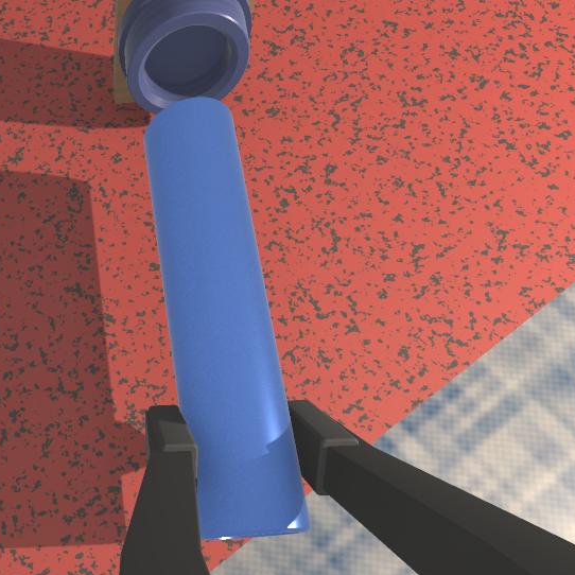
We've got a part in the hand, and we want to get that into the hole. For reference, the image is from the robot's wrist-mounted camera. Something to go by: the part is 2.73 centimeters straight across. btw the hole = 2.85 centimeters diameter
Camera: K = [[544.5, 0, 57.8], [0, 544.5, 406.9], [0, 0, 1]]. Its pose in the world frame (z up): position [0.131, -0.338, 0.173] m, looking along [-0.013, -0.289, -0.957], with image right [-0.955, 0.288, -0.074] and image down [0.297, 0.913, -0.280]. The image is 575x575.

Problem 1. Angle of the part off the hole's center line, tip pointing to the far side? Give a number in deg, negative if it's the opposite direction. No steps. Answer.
-1

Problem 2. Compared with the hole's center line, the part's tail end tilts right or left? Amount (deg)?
1° right

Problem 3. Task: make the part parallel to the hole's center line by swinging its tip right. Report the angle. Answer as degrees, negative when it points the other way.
1

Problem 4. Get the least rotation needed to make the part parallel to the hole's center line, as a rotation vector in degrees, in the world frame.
[0, 0, -1]

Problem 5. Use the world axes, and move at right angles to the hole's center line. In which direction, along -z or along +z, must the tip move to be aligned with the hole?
-z

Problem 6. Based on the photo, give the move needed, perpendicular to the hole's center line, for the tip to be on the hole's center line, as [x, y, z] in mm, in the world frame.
[-3.3, 0.9, -3.6]

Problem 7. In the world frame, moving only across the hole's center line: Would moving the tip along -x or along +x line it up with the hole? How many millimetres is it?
3.3 mm -x

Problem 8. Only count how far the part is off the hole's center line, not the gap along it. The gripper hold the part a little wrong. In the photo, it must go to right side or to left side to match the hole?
Right side

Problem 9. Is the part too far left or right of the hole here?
left

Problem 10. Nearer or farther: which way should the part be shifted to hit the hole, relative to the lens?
Farther

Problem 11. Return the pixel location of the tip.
[187, 133]

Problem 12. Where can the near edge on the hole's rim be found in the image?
[182, 32]

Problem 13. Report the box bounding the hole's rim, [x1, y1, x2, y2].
[144, 30, 231, 105]

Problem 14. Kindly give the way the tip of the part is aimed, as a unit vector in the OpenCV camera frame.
[-0.07, -0.96, 0.28]

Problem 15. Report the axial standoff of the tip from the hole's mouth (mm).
28.6

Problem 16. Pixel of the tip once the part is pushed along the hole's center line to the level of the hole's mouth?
[178, 62]

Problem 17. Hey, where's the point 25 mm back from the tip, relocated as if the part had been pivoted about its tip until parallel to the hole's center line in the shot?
[196, 201]
